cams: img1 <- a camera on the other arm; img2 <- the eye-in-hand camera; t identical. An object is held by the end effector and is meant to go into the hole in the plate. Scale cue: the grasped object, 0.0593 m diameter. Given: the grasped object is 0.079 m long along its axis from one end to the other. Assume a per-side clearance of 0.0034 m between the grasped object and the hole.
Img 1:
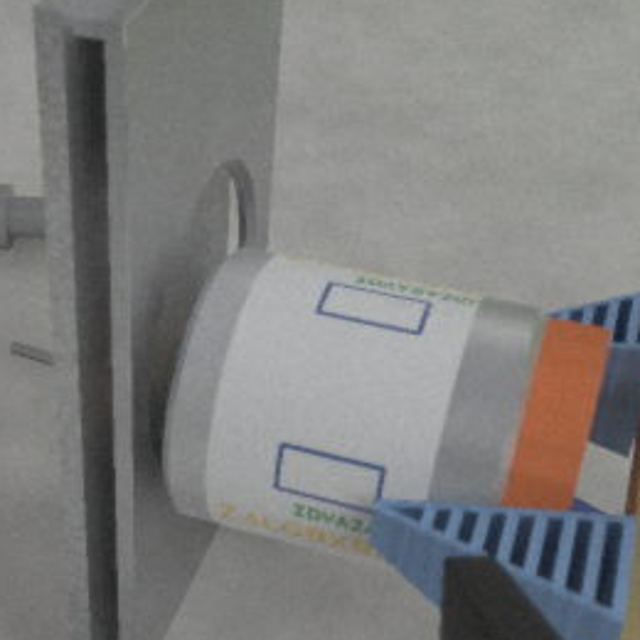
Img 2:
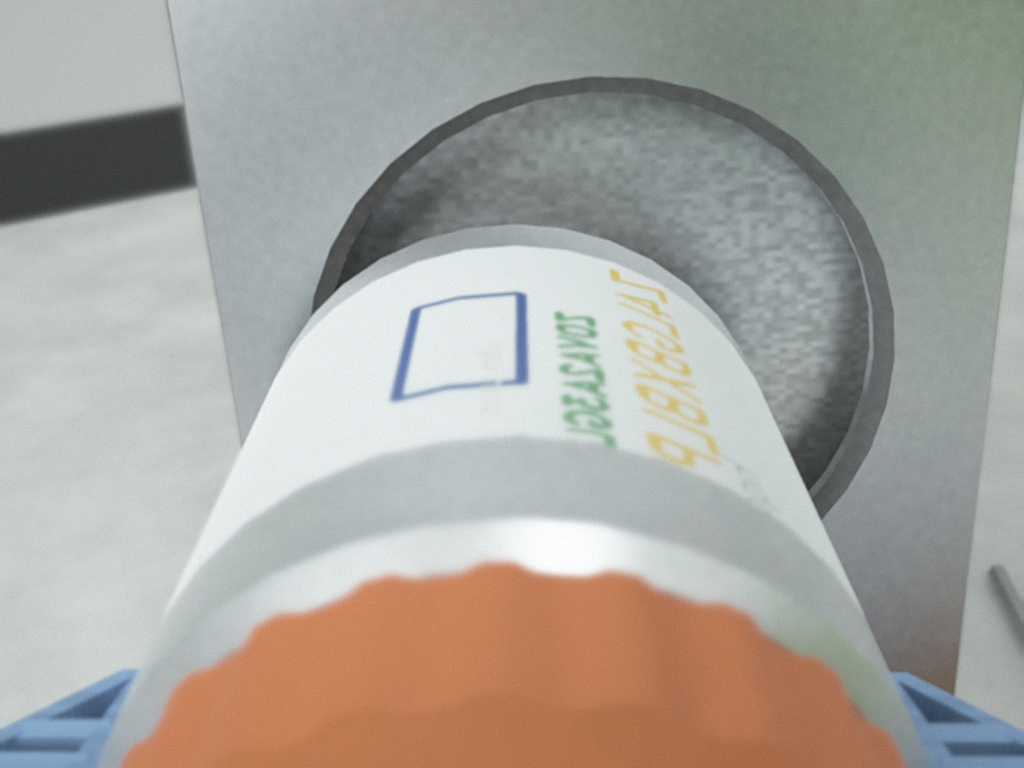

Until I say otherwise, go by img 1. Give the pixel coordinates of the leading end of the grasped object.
[207, 379]
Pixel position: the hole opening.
[206, 317]
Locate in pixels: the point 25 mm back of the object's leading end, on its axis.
[318, 405]
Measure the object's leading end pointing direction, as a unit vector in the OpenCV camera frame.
[-0.93, -0.23, 0.29]
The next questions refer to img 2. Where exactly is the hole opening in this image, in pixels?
[599, 374]
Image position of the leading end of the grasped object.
[515, 459]
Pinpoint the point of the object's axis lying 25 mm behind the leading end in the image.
[514, 574]
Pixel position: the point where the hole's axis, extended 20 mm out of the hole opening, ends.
[612, 450]
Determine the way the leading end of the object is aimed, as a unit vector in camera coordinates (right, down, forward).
[0.00, -0.40, 0.91]
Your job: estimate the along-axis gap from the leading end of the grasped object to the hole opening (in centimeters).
0.4
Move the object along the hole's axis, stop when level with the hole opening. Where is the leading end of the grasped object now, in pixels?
[515, 443]
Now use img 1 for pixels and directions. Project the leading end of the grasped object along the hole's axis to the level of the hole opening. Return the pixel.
[189, 375]
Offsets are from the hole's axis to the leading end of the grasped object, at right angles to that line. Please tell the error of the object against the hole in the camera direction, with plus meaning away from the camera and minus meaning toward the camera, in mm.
-3 mm
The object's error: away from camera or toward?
Toward the camera.
